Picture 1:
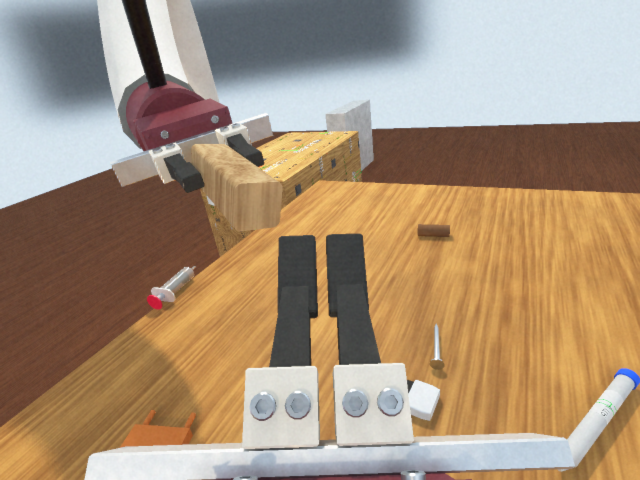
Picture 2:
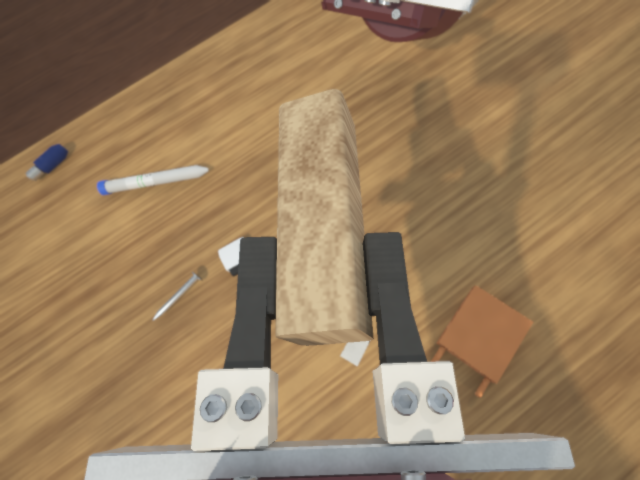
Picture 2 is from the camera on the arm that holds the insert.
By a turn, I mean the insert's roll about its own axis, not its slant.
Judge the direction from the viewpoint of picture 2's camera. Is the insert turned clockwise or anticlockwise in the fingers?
Anticlockwise

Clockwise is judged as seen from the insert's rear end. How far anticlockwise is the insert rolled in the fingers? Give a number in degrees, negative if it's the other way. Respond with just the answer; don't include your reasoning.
+18

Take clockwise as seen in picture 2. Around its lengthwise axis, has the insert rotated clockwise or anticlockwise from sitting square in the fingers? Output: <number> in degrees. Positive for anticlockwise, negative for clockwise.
+18

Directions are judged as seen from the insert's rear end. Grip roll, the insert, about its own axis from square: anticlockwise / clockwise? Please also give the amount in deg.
18° anticlockwise
